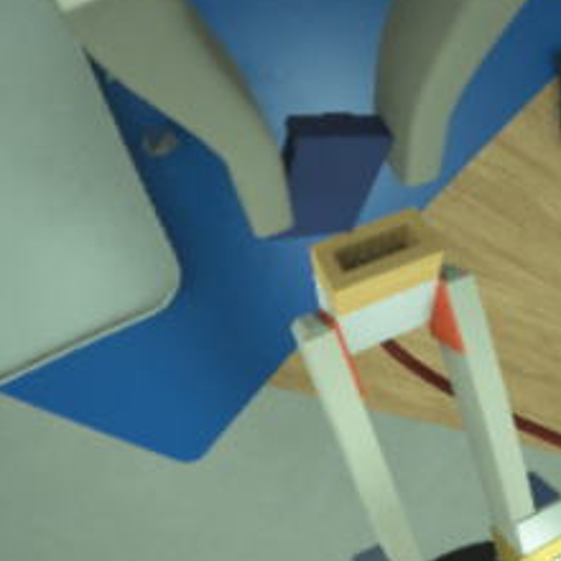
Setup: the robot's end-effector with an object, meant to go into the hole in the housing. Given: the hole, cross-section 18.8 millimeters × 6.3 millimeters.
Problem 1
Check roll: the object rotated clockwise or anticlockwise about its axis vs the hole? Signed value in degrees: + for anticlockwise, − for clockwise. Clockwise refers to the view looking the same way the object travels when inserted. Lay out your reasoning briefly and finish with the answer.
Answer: Across its leading end, its midline runs from [266, 231] to [347, 223]
Matched to the hole, that would run from [267, 234] to [345, 220]
So it's rolled about 5° clockwise
=> -5
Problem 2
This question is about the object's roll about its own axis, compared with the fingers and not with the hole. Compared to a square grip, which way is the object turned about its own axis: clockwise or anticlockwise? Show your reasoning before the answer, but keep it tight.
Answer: Across its leading end, its midline runs from [266, 231] to [347, 223]
Square in the fingers, that would run from [266, 233] to [346, 221]
So it's rolled about 3° clockwise
=> Clockwise
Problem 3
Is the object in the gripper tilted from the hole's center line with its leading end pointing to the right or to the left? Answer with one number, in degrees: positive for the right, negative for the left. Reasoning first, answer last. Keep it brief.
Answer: Leading end at [307, 227]
20 mm back along its center line: [332, 158]
If it were straight, that would be at [297, 164]
The difference has a component of 35.0 px to the right
At about 5.56 px/mm, that's 35.0 / 5.56 = 6.3 mm
Its rear end leans asin(6.3 / 20) = 18° that way, so its leading end points to the left
=> -18
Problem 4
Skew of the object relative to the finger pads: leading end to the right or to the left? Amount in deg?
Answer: 19 deg left
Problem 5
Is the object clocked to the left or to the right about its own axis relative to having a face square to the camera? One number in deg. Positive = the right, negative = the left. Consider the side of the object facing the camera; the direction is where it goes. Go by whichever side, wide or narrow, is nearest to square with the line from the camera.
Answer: +32
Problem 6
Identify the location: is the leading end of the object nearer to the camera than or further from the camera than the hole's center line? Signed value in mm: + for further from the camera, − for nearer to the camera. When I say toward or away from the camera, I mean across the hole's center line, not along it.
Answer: -0.4
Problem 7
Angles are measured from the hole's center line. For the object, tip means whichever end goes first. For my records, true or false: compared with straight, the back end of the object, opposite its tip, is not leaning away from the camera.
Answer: False
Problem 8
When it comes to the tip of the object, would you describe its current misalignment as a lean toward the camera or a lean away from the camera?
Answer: Toward
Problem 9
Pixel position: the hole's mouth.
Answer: [376, 247]
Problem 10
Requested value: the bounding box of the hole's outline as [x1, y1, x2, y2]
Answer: [331, 222, 420, 273]
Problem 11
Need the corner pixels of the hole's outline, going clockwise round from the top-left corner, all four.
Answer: [331, 251], [408, 222], [420, 243], [343, 273]
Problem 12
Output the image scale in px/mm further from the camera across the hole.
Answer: 3.7
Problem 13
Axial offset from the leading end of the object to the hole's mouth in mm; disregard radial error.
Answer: 10.1 mm
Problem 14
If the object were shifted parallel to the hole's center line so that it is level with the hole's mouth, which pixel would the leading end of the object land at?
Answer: [311, 253]
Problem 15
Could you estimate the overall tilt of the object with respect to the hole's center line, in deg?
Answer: 19
